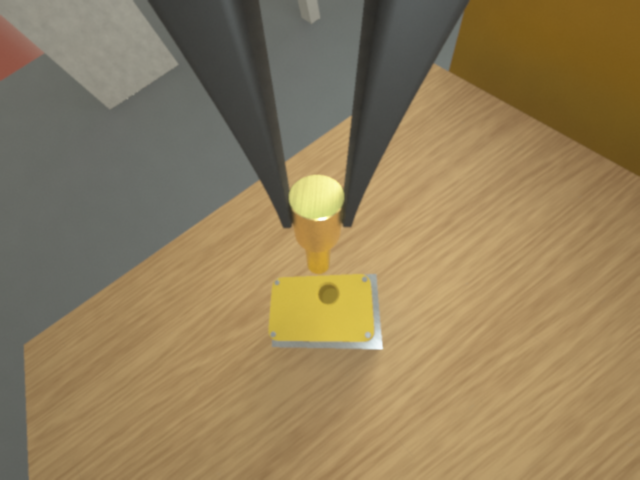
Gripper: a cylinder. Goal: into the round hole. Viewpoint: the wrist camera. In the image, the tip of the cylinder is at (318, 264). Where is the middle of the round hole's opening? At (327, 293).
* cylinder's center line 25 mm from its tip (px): (318, 250)
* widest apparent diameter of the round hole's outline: 20 px
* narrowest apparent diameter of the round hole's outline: 19 px
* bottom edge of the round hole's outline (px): (327, 303)
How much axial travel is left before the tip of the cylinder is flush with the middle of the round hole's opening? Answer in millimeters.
Can't tell exactly when looking along the axis: probably 39 to 65 mm. A side view would settle it.
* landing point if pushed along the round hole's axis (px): (328, 276)
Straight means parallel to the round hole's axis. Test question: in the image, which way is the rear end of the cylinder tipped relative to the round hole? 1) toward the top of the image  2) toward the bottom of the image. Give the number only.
1
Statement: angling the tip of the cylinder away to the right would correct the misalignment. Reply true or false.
true
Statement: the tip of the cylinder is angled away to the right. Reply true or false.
false
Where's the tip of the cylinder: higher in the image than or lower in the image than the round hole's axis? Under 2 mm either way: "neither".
higher
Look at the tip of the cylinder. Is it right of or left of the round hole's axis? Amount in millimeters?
right, 1.1 mm
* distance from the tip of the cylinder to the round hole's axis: 16.3 mm
